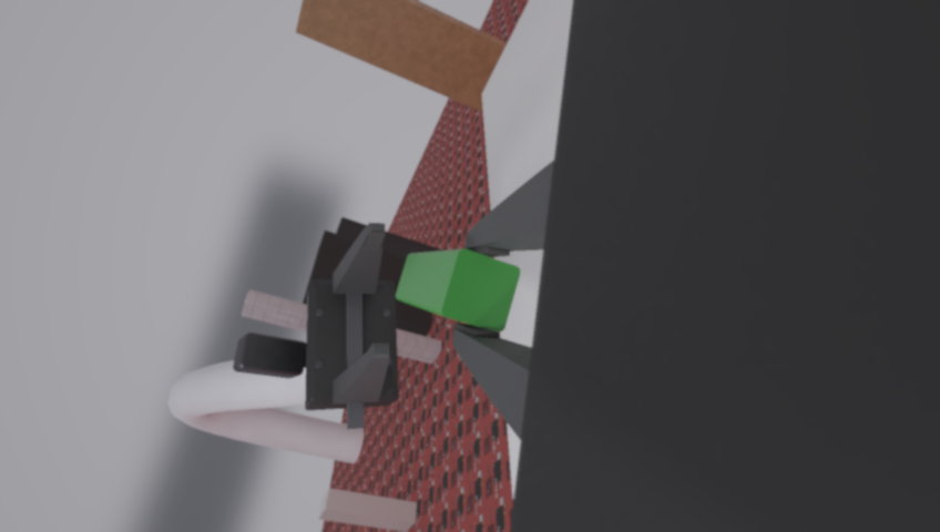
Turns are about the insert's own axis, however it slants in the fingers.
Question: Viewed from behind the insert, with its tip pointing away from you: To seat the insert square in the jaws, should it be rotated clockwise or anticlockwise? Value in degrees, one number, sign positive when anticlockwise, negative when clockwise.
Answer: 9

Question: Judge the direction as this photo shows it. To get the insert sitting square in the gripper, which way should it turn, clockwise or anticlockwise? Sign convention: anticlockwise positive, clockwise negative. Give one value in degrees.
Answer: 9
